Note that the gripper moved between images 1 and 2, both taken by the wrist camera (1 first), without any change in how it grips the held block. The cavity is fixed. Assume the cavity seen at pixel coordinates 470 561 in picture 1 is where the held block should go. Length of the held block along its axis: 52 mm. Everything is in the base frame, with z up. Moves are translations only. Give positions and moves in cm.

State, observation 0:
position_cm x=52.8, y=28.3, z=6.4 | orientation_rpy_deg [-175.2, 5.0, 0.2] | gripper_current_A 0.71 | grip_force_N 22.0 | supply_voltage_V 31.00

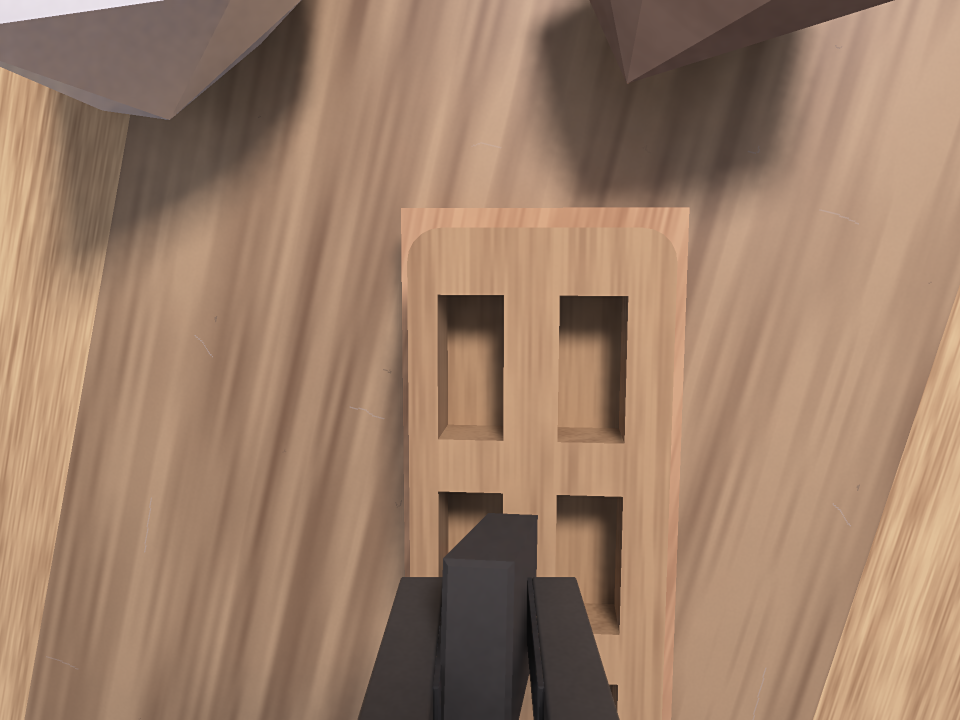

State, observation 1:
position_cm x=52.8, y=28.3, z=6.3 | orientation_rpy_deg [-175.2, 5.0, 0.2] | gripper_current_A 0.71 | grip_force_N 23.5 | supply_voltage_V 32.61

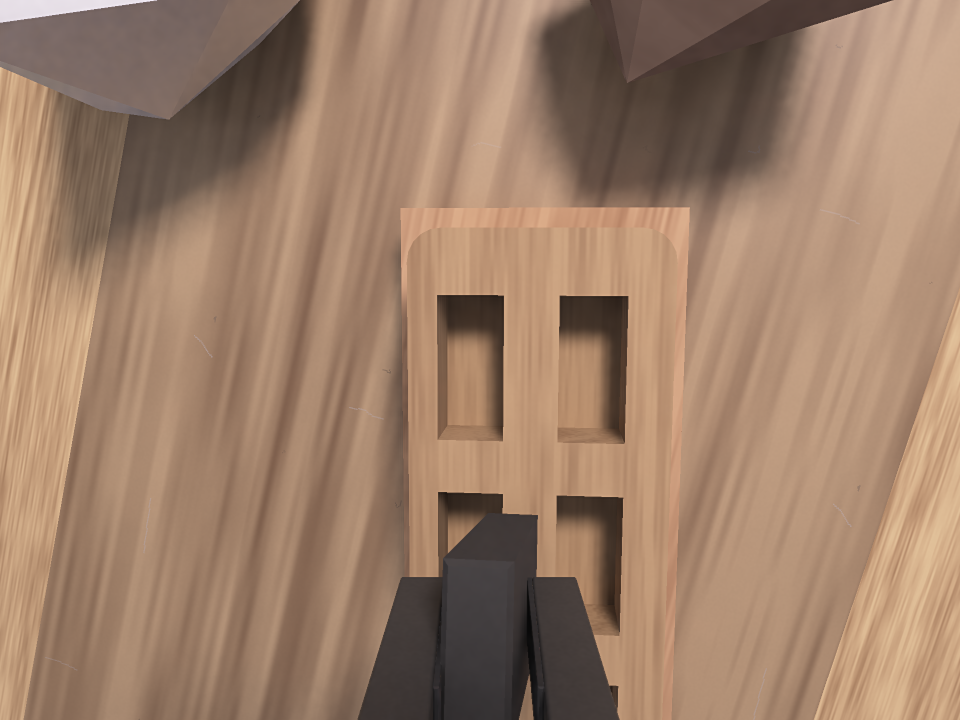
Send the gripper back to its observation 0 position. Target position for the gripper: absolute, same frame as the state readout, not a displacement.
x=52.8, y=28.3, z=6.4
